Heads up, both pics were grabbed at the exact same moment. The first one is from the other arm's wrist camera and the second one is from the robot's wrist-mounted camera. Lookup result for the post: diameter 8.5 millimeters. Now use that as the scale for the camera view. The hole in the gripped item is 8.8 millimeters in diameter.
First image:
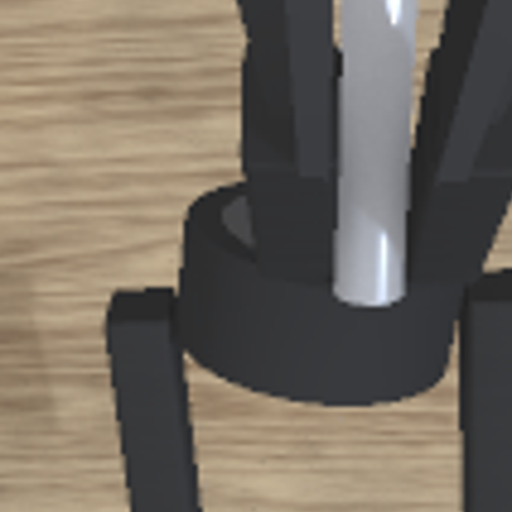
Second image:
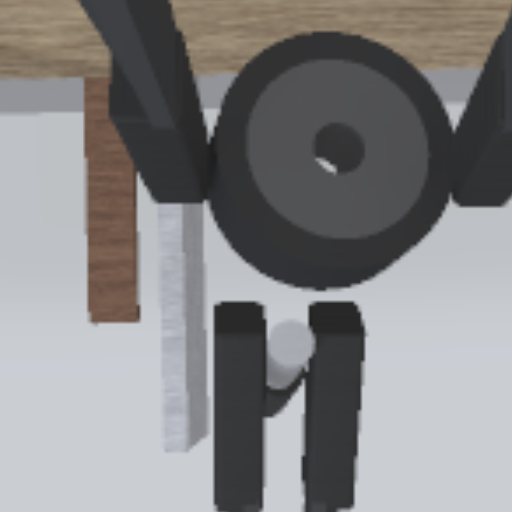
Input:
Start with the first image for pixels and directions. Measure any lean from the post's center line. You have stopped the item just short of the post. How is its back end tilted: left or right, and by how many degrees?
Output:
Left, 6.9°
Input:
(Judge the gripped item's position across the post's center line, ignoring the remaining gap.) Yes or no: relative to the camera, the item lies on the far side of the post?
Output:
Yes
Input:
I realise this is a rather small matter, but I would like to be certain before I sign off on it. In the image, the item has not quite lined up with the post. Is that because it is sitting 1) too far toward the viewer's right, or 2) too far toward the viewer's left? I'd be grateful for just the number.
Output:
2
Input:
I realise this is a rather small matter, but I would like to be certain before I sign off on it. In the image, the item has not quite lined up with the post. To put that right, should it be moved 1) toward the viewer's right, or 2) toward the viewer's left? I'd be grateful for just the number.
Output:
1
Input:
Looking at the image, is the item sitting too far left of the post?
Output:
Yes
